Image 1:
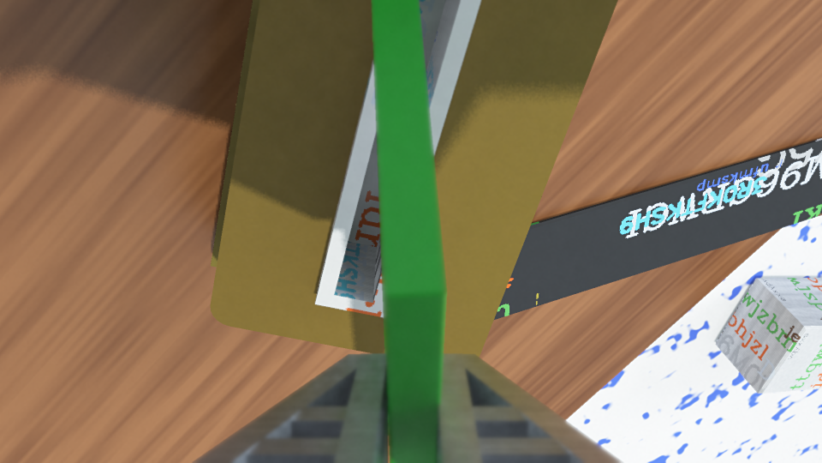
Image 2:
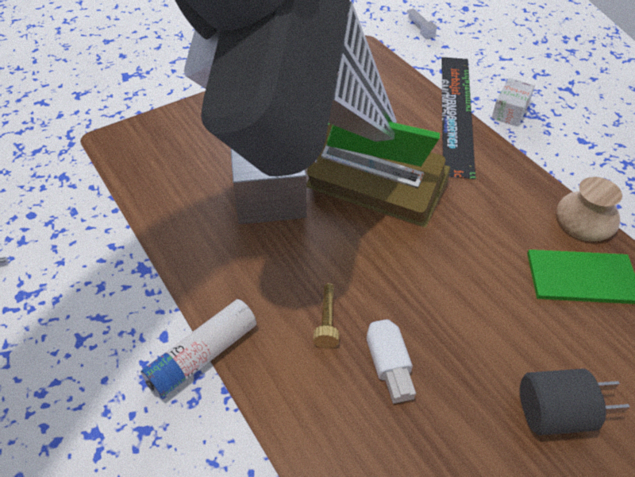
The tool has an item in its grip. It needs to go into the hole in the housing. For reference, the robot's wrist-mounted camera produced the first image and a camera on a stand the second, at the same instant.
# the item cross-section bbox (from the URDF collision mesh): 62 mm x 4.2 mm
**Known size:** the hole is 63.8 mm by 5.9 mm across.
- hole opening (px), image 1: (404, 111)
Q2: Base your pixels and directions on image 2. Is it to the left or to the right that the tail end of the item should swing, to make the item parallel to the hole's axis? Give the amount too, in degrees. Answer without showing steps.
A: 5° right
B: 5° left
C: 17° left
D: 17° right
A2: C
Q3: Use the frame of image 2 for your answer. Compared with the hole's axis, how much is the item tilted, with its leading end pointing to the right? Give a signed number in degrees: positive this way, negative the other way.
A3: -17
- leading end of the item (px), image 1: (396, 196)
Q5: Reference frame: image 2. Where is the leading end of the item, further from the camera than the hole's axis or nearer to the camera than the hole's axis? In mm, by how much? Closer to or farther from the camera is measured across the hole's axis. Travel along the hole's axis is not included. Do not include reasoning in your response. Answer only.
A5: nearer, 2 mm
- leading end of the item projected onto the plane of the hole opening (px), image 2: (375, 165)
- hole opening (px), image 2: (371, 163)
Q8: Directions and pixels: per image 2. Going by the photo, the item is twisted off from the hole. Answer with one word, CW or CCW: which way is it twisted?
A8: CCW
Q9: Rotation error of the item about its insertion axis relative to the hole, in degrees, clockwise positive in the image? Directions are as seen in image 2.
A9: -14
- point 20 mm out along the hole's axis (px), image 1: (402, 193)
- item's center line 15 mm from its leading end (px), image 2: (380, 142)
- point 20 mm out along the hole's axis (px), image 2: (369, 149)
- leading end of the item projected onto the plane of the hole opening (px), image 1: (399, 132)
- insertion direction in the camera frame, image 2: [0.15, 0.35, 0.93]
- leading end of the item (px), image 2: (374, 153)
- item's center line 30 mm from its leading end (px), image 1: (410, 430)
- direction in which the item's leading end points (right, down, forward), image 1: [-0.06, -0.78, 0.62]
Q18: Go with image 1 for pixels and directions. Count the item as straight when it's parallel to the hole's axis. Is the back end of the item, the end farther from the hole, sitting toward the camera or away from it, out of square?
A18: Away from it
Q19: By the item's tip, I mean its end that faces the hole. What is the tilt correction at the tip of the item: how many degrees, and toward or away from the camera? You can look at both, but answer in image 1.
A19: 17° away from the camera
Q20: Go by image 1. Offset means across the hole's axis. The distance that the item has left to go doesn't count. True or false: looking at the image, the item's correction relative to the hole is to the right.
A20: True
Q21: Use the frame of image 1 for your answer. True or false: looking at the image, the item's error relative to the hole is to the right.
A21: False
